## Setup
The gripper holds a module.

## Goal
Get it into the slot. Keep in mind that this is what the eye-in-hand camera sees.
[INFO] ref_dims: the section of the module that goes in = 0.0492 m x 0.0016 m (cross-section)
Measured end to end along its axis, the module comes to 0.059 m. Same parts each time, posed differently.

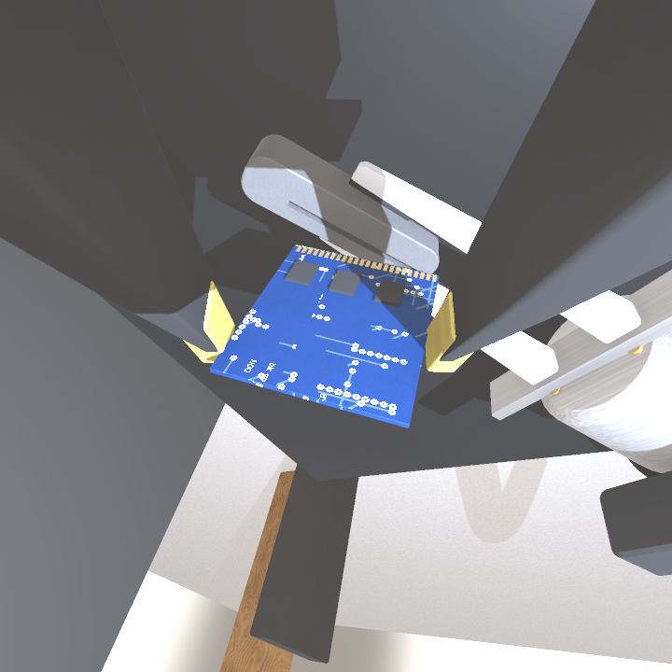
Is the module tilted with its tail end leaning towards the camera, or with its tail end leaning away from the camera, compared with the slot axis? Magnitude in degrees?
4° towards
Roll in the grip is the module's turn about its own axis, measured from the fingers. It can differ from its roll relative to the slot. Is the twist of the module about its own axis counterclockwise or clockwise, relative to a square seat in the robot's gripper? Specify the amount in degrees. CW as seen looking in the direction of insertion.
1° clockwise
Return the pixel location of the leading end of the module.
x=365, y=261

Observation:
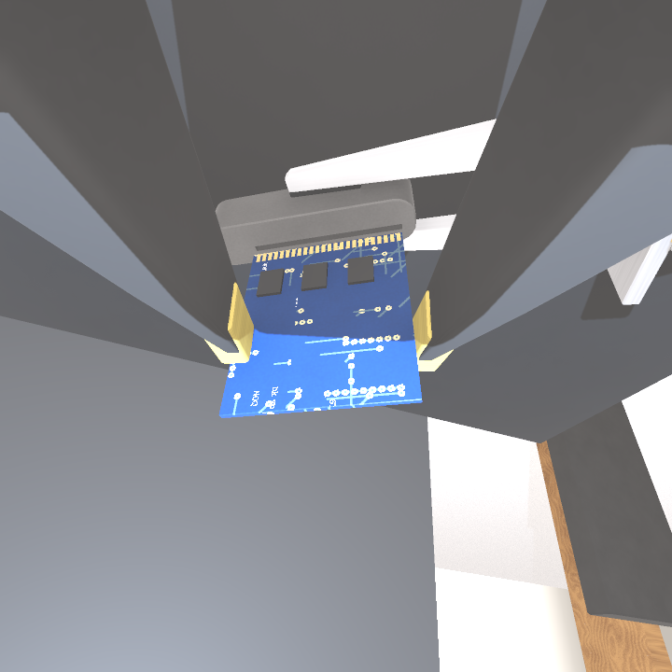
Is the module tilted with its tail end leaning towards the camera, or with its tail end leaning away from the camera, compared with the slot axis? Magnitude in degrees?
0°
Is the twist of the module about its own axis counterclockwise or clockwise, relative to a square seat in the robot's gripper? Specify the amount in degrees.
14° counterclockwise
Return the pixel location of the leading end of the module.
x=326, y=245

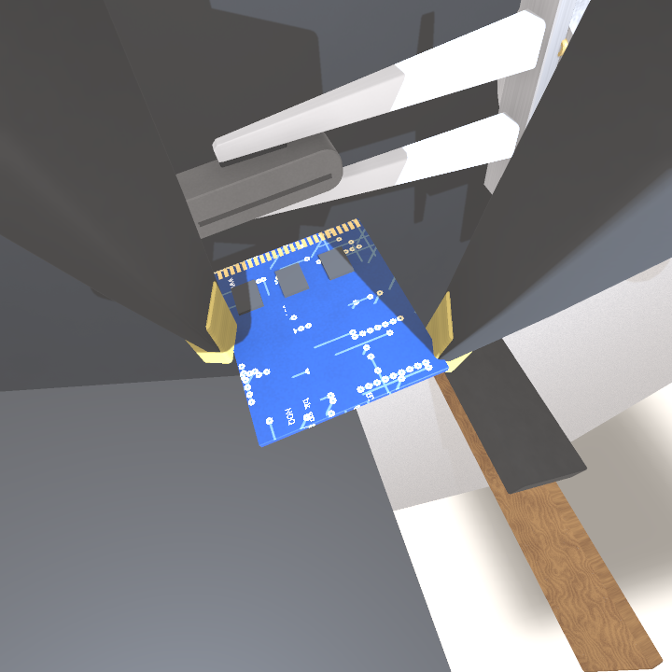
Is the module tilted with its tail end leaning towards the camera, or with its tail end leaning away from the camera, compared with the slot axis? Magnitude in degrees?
0°
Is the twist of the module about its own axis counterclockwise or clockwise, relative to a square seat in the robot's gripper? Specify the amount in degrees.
11° counterclockwise
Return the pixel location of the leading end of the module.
x=286, y=246

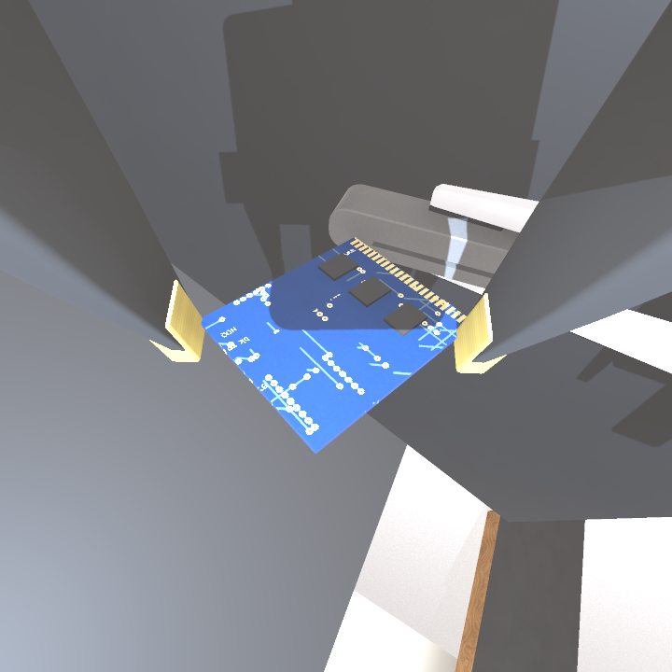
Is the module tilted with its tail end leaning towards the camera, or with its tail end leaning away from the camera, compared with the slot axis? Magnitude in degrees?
0°
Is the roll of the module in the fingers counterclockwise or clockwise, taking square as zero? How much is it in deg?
1° clockwise
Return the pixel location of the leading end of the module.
x=409, y=277

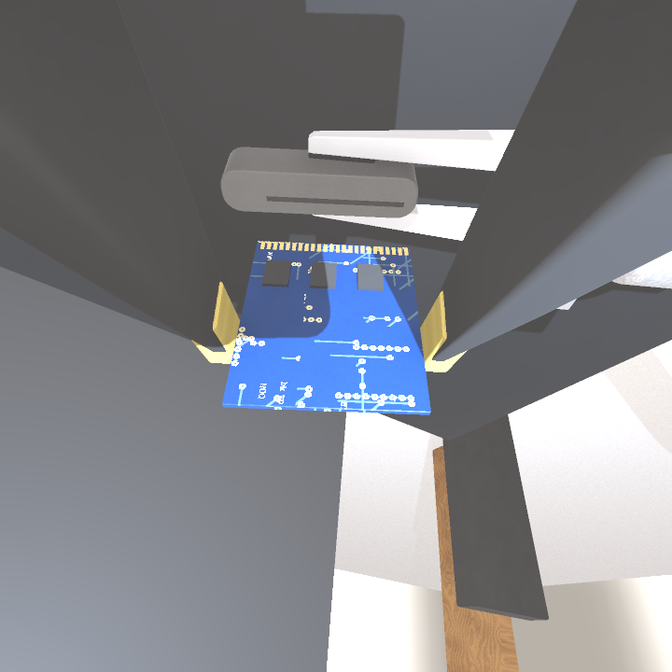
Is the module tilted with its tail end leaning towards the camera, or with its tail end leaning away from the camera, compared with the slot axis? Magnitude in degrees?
0°
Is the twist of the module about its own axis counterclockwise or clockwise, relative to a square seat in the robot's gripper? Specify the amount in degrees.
0°
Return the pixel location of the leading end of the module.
x=333, y=245

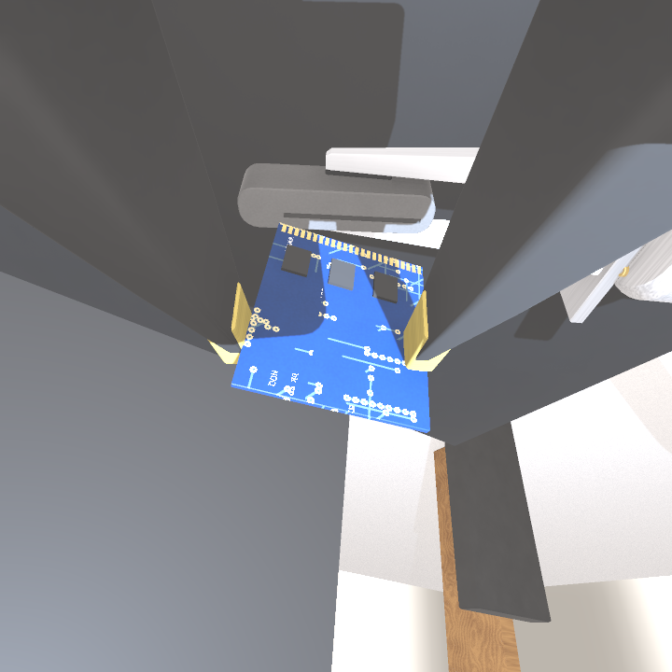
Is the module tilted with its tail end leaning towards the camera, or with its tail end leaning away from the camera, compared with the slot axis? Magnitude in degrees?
0°
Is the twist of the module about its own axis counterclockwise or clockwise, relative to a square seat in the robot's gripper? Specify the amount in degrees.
15° clockwise
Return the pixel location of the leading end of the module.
x=352, y=246

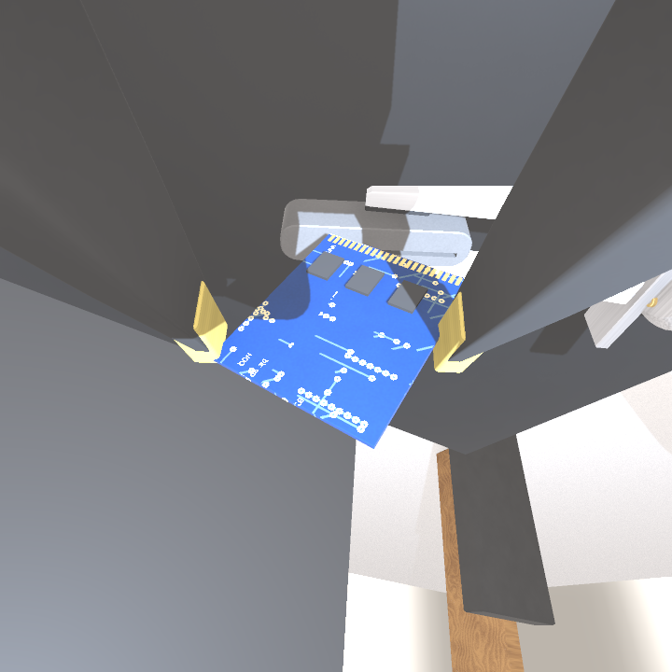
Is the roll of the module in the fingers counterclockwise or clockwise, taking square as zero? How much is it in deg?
7° counterclockwise
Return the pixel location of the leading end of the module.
x=395, y=256

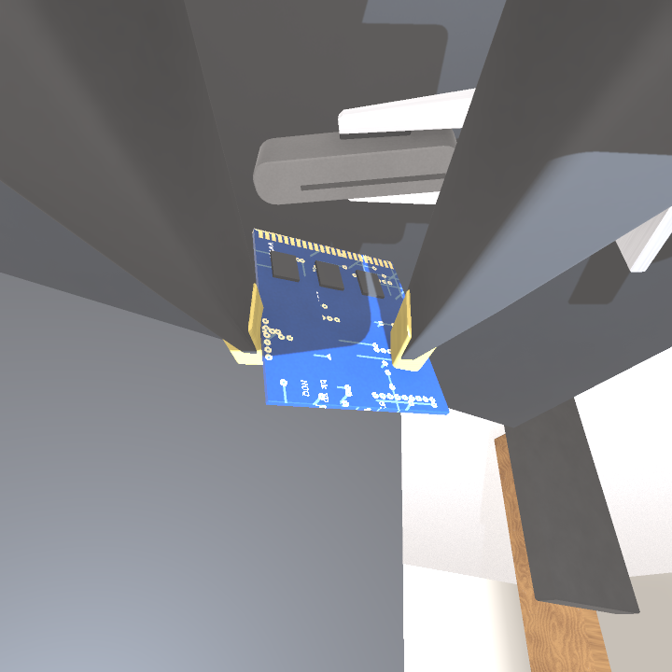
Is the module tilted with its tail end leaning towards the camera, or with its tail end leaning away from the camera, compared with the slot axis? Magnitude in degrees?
1° towards
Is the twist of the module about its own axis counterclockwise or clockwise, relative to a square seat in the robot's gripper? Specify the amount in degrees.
22° clockwise
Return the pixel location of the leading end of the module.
x=327, y=247
